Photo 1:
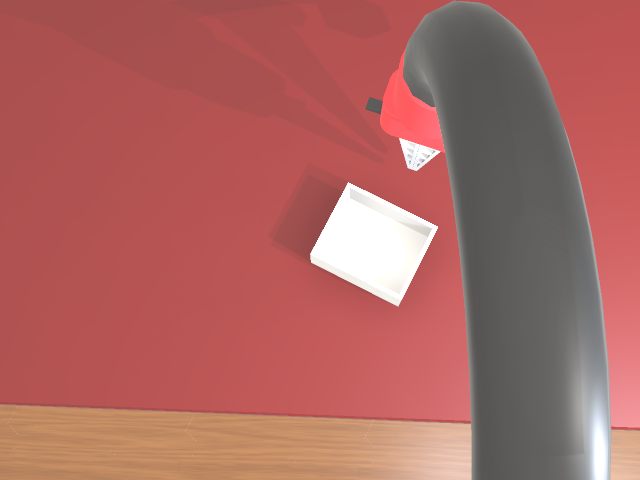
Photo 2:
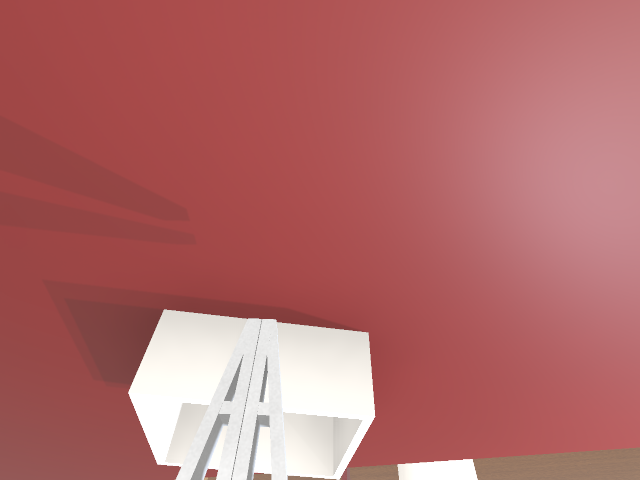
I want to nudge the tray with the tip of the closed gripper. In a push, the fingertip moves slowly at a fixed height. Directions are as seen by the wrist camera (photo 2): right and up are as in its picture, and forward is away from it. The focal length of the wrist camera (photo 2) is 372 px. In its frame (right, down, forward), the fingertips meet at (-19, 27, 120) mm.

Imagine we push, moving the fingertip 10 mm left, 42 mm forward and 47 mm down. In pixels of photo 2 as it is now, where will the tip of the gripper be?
(254, 410)

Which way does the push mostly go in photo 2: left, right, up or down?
down

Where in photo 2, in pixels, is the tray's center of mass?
(260, 391)

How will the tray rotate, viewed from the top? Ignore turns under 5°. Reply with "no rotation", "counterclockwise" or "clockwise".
no rotation
